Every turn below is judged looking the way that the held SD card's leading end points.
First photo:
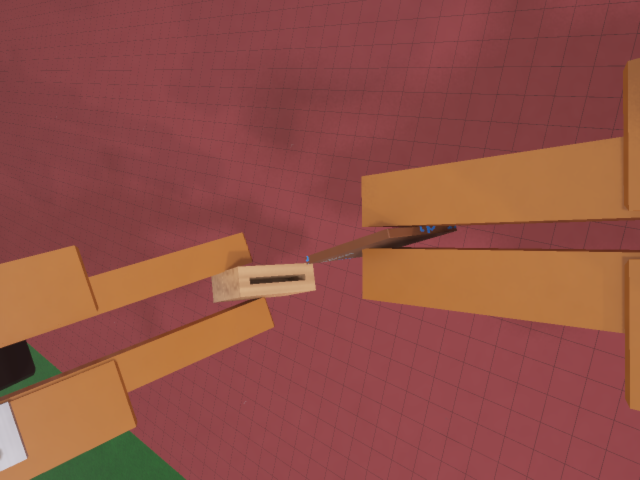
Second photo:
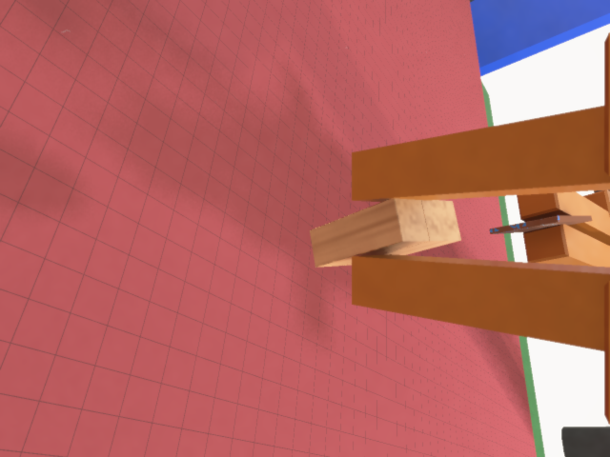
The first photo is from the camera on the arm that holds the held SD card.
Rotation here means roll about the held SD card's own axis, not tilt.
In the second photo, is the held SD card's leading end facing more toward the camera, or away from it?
Toward

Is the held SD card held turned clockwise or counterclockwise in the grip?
Counterclockwise
